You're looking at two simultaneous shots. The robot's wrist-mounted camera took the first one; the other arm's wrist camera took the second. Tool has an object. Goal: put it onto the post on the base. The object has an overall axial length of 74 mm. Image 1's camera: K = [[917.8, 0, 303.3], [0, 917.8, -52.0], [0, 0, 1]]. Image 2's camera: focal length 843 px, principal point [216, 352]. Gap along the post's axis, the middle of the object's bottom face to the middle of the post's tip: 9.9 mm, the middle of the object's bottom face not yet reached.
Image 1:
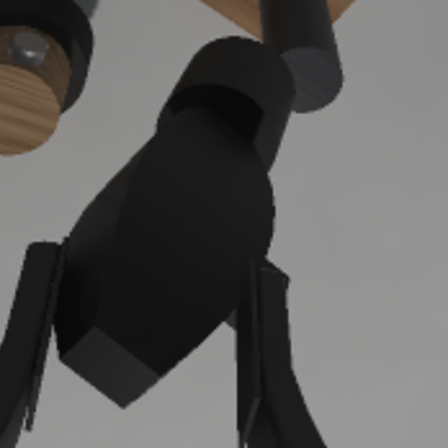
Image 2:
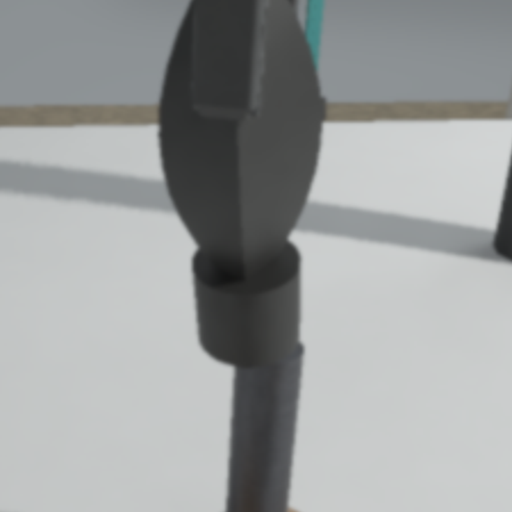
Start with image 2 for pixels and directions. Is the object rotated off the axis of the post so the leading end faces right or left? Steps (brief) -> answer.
Leading end at [248, 333]
30 mm back along its center line: [244, 217]
If it were straight, that would be at [257, 201]
The difference has a component of 11.1 px left
At about 5.04 px/mm, that's 11.1 / 5.04 = 2.2 mm
Its rear end leans asin(2.2 / 30) = 4° that way, so its leading end points right
Answer: right
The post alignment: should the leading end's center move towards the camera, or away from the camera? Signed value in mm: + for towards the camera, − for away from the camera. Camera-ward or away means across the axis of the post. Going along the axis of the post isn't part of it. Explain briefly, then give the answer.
Image 2: leading end at [248, 333], post at [269, 345]
Image 1: leading end at [240, 86], post at [304, 80]
Let g be the gap along the axis, d the offset away from image 2's camera, and s the offset to the right in image 2
s ≈ -4.9 mm
In image 2 it looks 2.3 mm out along the axis: 0.89 g + 0.46 d + 0.01 s = 2.3
In image 1 it looks -12.9 mm across the axis (right is positive): 0.98 d - 0.19 s = -12.9
Solving: g = 9.9 mm, d = -14.1 mm
Answer: -14.1
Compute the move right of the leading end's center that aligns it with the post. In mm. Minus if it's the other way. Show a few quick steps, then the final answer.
Leading end at [248, 333], post at [269, 345]
Gap along the axis ≈ 9.9 mm
Pushed straight on, it lands at [246, 373]
Its miss has a component of 21.3 px left
Scale that way ≈ 4.32 px/mm
Offset = 21.3 / 4.32 = 4.9 mm
Answer: 4.9
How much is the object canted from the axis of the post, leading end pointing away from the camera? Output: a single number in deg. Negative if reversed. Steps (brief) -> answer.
If it were straight, the object would be seen about 63° from end-on
It's seen about 49° from end-on
Its rear end leans 63 - 49 = 14° towards the camera, so its leading end points away from the camera
Answer: 14
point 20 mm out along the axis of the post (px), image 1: [313, 137]
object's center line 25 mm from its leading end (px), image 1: [208, 155]
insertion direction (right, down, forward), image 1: [-0.08, -0.43, 0.90]
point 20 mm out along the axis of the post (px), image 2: [275, 268]
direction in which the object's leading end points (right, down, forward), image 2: [0.05, 0.74, 0.67]
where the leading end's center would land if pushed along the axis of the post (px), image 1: [239, 60]
